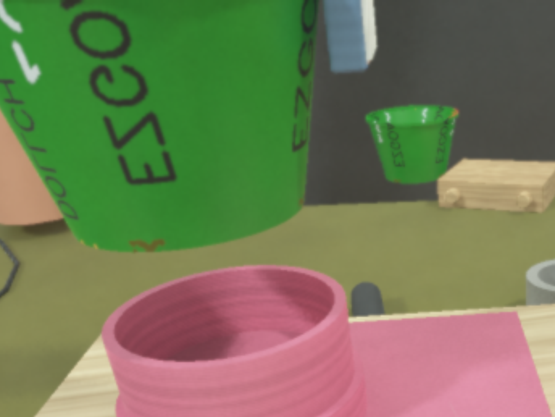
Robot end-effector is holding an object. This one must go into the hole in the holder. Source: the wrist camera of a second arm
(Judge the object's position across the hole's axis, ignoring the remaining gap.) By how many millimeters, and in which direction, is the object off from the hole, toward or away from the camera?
3 mm toward the camera
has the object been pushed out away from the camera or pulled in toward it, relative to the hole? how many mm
pulled in toward the camera, 3 mm
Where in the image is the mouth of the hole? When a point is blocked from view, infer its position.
(227, 309)
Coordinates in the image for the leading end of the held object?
(192, 213)
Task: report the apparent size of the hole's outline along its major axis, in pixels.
224 px
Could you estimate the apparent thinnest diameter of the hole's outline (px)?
86 px
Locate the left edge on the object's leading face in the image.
(74, 230)
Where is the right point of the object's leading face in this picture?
(301, 197)
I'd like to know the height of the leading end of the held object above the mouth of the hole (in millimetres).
22 mm
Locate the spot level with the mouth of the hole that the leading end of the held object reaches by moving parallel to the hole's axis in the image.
(216, 317)
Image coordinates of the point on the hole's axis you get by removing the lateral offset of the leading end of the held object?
(204, 206)
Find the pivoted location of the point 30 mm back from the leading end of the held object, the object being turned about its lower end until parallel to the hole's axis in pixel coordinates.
(153, 39)
